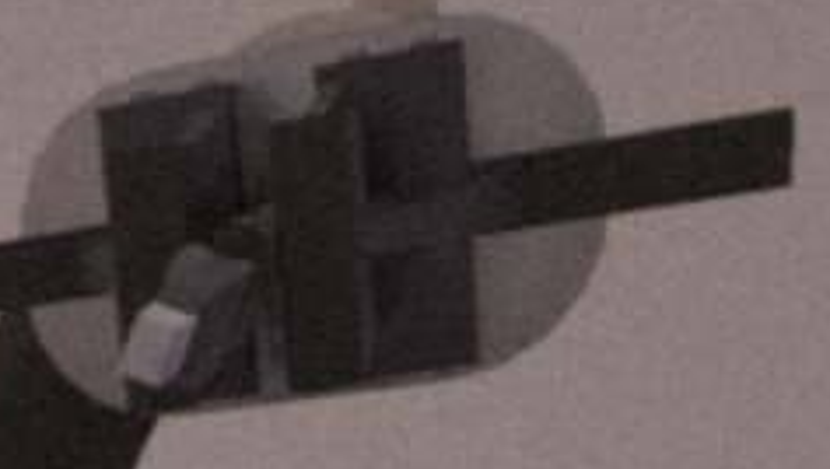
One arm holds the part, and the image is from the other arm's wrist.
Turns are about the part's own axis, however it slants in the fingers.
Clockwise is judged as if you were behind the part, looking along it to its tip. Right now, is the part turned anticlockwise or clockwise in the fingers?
anticlockwise
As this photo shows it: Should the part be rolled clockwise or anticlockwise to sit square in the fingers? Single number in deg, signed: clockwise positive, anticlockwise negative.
-27
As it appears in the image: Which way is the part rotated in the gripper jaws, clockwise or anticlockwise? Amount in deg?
clockwise, 27 degrees
